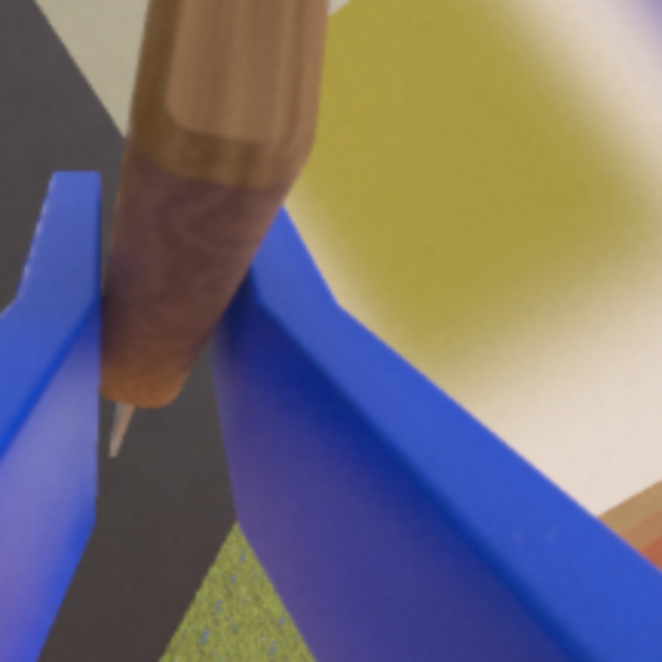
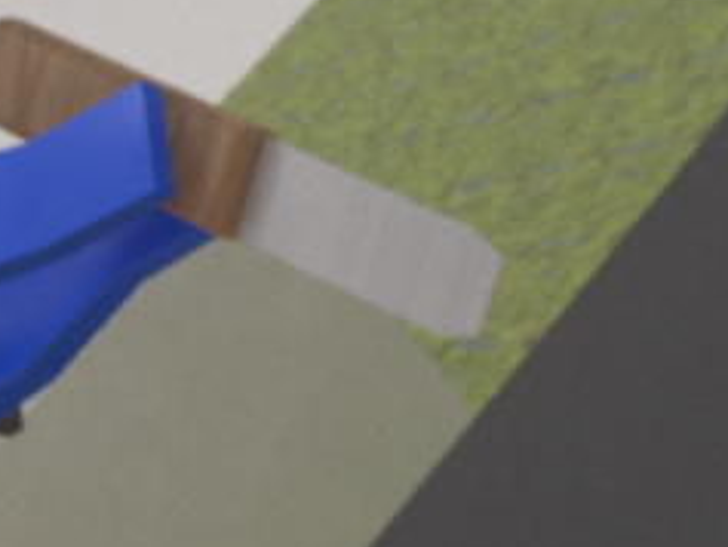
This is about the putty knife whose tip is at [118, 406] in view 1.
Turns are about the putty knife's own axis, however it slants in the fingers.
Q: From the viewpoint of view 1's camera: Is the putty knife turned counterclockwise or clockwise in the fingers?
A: clockwise
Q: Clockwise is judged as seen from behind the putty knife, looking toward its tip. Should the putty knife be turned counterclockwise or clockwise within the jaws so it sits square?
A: counterclockwise
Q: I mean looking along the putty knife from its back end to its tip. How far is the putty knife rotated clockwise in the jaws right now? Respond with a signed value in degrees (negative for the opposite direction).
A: 9
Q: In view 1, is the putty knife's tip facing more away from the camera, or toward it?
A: away
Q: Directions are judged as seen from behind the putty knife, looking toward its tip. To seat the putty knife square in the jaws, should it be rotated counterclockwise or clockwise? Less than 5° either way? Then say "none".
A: counterclockwise
